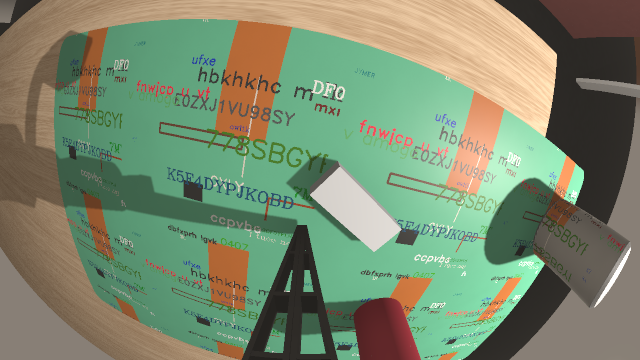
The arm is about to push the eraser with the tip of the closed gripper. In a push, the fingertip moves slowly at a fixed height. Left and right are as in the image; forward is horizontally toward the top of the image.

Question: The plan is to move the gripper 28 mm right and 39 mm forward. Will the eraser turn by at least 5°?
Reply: Yes.

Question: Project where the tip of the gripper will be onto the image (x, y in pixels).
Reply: (348, 175)

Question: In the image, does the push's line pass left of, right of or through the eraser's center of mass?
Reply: Left of it
